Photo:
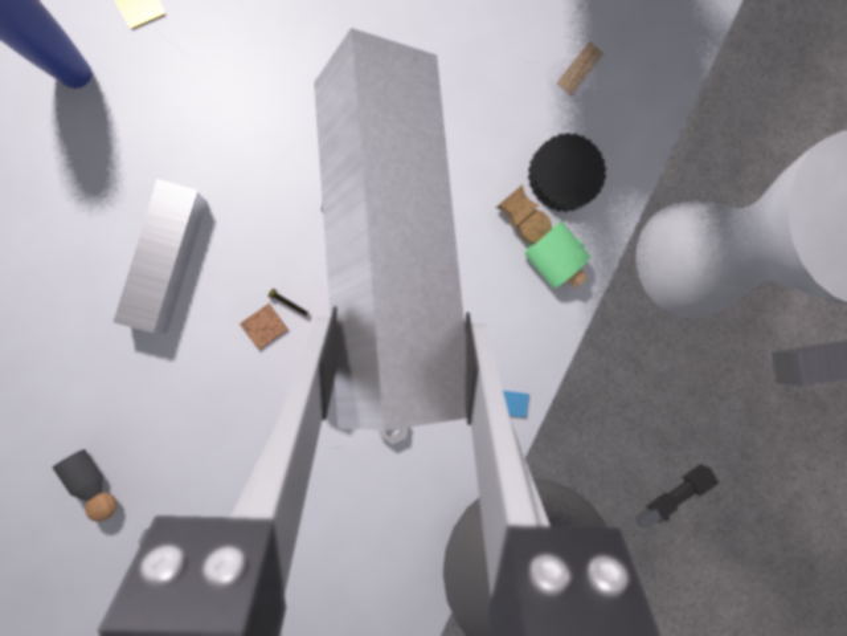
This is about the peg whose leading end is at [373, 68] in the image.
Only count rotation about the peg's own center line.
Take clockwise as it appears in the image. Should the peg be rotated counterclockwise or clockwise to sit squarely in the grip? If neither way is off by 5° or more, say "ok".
counterclockwise

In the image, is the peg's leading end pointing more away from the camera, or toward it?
away

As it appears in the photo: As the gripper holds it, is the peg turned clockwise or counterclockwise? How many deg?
clockwise, 30°

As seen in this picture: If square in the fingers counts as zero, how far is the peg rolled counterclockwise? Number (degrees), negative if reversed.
-30
